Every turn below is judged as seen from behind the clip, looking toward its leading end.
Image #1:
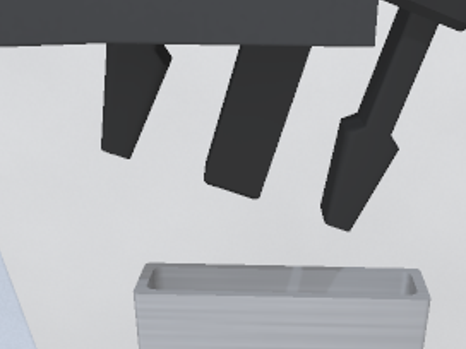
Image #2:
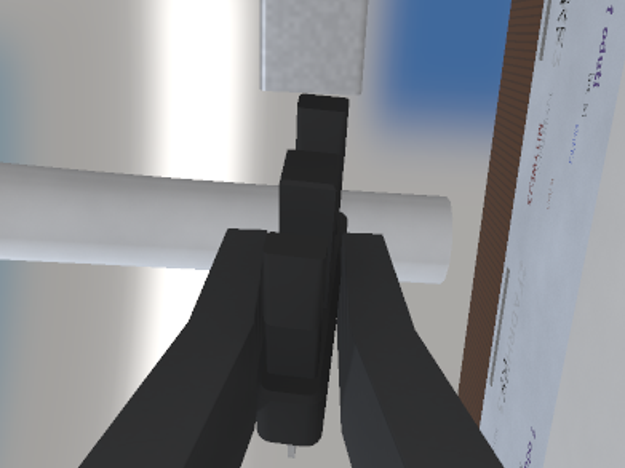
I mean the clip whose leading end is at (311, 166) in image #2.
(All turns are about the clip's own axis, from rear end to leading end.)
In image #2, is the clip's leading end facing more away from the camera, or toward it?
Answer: toward
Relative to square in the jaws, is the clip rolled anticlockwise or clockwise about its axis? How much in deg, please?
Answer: anticlockwise, 6°
